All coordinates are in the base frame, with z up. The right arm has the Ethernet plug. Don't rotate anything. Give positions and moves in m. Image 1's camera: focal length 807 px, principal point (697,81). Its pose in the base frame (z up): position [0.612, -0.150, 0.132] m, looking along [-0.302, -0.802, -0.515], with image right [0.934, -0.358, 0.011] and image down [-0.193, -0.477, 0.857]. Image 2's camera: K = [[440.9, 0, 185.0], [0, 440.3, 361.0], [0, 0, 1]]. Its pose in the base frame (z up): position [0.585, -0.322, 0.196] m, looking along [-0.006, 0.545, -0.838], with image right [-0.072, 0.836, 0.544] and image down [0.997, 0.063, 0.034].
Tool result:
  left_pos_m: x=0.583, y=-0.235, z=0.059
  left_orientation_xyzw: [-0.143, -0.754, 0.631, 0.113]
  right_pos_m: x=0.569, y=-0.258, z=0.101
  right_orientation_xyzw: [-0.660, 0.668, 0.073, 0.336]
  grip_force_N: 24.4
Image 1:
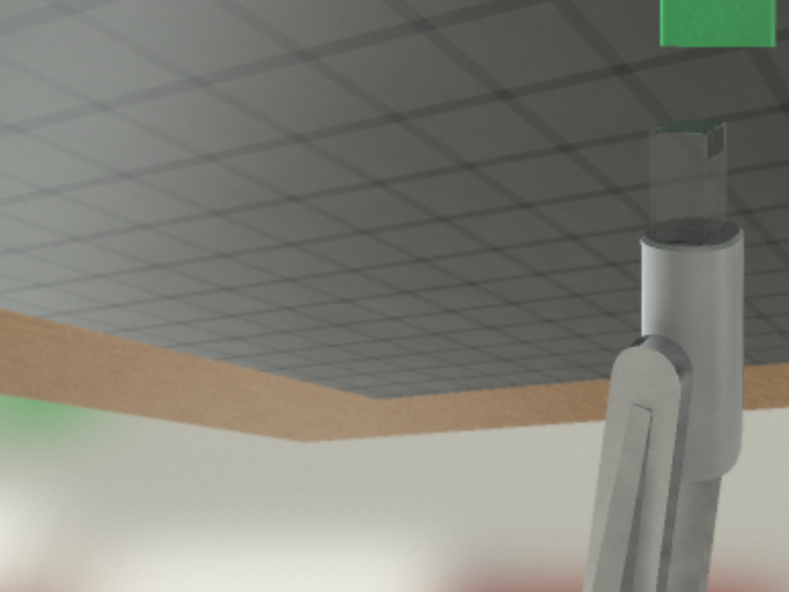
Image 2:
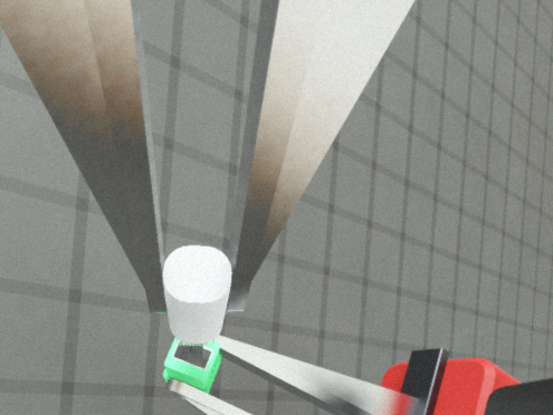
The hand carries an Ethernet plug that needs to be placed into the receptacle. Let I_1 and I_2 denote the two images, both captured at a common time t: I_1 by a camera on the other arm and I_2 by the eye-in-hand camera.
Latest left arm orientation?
[-0.143, -0.754, 0.631, 0.113]

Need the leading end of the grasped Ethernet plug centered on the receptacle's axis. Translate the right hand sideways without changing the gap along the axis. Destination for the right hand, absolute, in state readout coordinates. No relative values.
x=0.572, y=-0.259, z=0.101

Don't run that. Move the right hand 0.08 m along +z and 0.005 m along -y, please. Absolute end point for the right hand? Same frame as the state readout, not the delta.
x=0.569, y=-0.263, z=0.181
